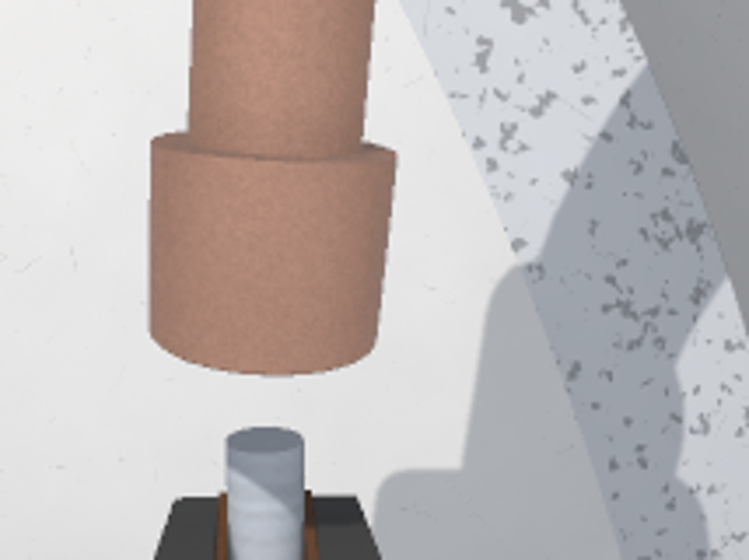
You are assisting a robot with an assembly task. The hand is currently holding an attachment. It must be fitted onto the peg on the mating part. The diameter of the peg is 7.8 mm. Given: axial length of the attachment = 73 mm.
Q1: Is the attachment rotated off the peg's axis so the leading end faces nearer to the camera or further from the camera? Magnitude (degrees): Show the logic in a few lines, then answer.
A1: If it were straight, the attachment would be seen about 78° from end-on
It's seen about 69° from end-on
Its rear end leans 78 - 69 = 9° nearer to the camera, so its leading end points further from the camera
Answer: Further, 9°
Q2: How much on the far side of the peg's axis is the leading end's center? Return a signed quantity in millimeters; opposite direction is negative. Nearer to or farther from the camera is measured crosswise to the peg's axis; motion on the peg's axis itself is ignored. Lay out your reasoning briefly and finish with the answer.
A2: Leading end at (262,331), peg at (264,439)
Gap along the axis ≈ 12.3 mm
Pushed straight on, it lands at (265,464)
Its miss has a component of 24.8 px nearer to the camera
Scale that way ≈ 3.71 px/mm
Offset = 24.8 / 3.71 = 6.7 mm
Answer: -6.7
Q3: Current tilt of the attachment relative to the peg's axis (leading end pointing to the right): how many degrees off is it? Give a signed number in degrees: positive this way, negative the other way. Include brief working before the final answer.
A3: Leading end at (262,331)
20 mm back along its center line: (277,98)
If it were straight, that would be at (259,98)
The difference has a component of 17.6 px to the right
At about 12.56 px/mm, that's 17.6 / 12.56 = 1.4 mm
Its rear end leans asin(1.4 / 20) = 4° that way, so its leading end points to the left
Answer: -4
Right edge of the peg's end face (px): (303,438)
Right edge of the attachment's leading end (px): (375,337)
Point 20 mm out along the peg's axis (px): (260,235)
